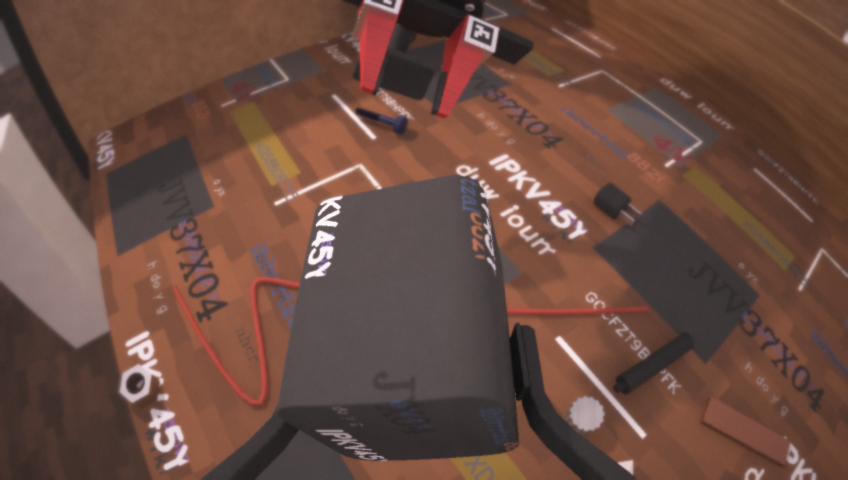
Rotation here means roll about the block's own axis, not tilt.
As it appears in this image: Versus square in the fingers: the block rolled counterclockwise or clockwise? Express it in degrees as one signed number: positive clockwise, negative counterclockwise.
-16

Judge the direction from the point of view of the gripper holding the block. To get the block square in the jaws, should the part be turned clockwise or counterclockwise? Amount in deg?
clockwise, 16°

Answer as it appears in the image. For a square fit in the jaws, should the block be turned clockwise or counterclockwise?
clockwise
